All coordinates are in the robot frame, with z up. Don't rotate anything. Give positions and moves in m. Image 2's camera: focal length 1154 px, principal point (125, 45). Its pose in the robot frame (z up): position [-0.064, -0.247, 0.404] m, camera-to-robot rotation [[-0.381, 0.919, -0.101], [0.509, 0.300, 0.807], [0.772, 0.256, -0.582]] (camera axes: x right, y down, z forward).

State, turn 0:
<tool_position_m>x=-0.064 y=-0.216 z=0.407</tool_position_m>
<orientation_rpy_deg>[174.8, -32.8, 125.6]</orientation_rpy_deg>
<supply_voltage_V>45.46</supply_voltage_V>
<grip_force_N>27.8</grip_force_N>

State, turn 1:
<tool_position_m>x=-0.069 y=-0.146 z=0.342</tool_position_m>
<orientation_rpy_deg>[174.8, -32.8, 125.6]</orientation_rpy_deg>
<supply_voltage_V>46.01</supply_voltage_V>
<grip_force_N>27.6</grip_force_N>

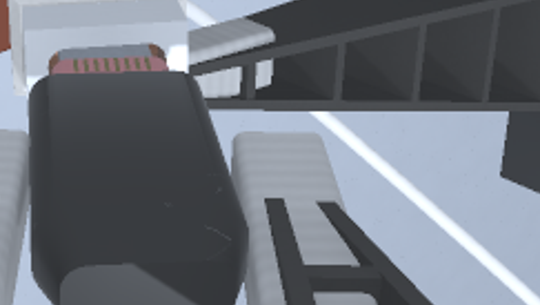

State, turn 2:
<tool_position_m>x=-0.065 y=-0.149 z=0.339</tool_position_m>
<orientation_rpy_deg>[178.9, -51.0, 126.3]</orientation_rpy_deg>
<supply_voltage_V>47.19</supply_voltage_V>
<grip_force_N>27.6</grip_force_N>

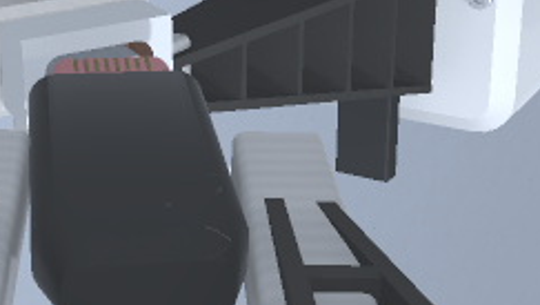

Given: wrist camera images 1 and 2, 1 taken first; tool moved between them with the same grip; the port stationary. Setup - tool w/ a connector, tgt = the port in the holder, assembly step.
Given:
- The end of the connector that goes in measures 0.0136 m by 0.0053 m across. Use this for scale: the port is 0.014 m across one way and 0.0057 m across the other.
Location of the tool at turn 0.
x=-0.064 y=-0.216 z=0.407
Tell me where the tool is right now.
x=-0.065 y=-0.149 z=0.339
